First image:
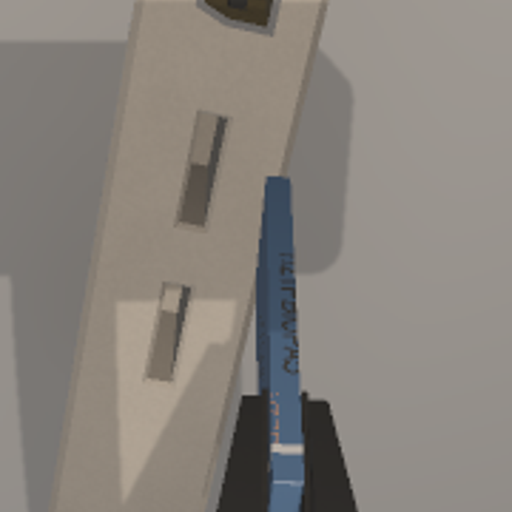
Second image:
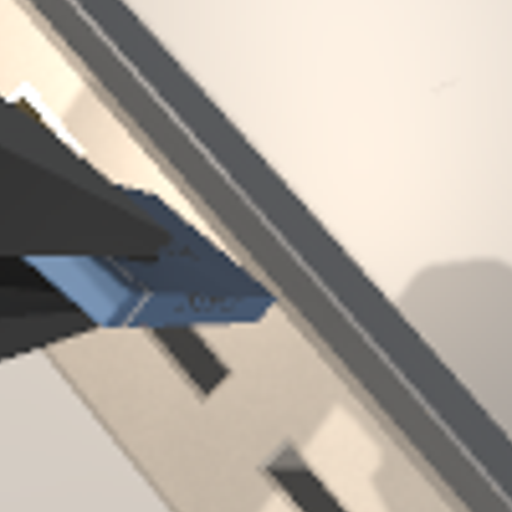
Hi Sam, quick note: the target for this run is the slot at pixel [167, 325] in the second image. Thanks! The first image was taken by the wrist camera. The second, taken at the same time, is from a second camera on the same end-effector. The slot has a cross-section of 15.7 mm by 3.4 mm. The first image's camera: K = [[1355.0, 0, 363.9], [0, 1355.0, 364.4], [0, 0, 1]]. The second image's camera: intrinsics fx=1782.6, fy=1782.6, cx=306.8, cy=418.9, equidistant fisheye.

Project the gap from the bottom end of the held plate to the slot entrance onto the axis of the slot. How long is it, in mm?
10 mm
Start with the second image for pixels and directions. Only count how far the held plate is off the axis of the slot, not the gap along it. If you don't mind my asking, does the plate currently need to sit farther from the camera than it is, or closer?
farther
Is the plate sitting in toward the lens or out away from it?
in
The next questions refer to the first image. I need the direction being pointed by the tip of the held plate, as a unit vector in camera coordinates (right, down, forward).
[-0.07, -0.66, 0.75]
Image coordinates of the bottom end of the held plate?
(272, 227)
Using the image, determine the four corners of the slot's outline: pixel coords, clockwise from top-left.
(201, 114), (227, 120), (204, 229), (179, 224)
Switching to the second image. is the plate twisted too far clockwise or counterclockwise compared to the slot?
counterclockwise
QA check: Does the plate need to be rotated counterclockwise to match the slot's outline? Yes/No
No
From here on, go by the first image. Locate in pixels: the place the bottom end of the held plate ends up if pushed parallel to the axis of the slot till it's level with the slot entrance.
(271, 194)
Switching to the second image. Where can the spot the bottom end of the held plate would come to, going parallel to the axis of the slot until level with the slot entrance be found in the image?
(240, 269)
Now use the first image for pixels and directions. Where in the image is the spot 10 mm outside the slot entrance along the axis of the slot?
(200, 206)
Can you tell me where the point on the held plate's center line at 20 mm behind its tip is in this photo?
(275, 329)
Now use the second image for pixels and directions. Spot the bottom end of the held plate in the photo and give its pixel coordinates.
(206, 257)
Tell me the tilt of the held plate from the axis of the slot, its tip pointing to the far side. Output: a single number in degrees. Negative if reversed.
+9
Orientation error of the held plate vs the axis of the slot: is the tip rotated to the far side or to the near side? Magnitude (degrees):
9° to the far side
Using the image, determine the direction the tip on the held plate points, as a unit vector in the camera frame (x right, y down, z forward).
[0.17, -0.06, 0.98]
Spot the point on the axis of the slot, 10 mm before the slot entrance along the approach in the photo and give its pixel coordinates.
(128, 316)
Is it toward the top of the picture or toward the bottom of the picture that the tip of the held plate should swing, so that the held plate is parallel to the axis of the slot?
Down
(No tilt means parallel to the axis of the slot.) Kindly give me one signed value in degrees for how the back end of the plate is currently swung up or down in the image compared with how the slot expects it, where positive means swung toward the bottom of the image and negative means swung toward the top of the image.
+3°
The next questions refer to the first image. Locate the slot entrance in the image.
(202, 173)
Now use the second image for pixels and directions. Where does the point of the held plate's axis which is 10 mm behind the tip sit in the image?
(181, 254)
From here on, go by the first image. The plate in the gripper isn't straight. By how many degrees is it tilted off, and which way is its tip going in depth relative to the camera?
9°, tip toward the camera
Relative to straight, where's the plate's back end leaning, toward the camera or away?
It's leaning away from the camera.
